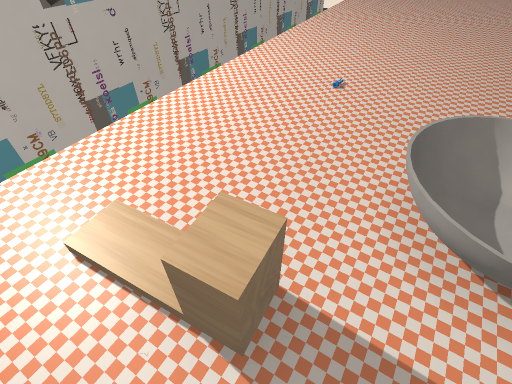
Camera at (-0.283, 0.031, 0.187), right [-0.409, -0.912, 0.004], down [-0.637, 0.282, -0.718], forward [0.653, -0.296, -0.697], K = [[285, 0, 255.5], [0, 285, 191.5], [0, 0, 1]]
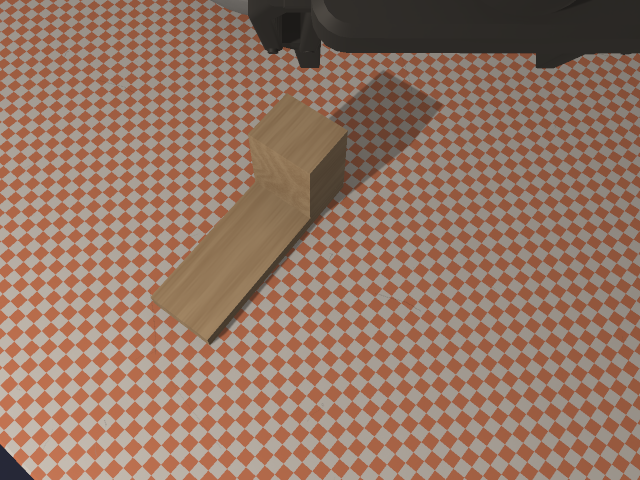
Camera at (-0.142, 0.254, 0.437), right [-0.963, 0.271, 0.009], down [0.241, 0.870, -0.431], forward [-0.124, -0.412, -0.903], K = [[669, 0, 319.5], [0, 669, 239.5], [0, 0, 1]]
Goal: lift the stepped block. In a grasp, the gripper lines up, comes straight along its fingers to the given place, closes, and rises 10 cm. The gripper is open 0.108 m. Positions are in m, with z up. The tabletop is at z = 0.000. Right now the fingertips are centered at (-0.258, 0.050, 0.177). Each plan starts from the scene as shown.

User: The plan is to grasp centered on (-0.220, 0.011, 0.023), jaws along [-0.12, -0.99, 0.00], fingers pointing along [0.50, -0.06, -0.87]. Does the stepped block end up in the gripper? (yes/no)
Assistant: no

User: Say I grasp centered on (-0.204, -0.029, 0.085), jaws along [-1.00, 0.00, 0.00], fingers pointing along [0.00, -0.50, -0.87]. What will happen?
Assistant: The fingers miss it, and close on air.

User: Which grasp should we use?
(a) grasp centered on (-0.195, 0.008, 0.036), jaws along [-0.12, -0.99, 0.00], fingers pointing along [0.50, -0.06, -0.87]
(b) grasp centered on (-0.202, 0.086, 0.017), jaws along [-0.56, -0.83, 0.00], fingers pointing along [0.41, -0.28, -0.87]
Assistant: (a)

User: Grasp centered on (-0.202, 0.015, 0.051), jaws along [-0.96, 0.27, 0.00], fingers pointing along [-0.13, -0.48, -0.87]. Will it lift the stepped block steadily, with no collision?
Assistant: Yes
